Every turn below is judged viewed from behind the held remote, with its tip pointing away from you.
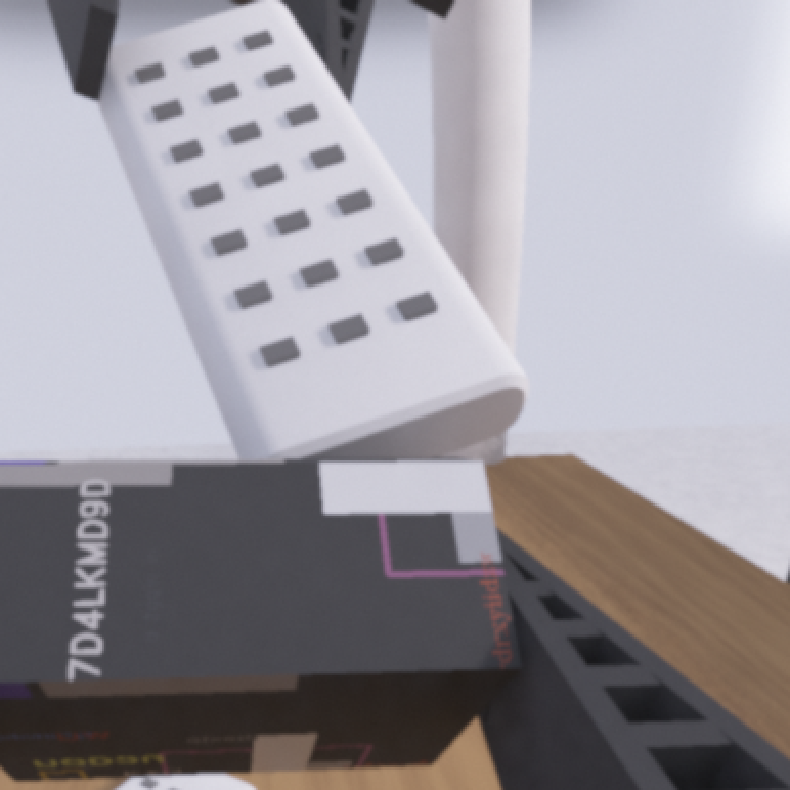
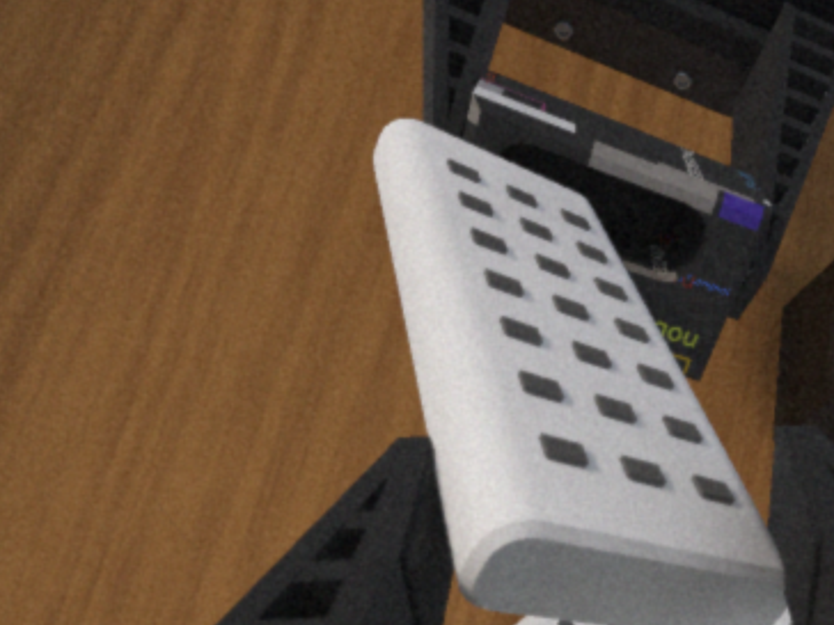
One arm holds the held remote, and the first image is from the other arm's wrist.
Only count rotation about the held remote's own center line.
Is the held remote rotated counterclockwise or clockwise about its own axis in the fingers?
clockwise
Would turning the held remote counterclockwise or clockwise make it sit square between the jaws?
counterclockwise
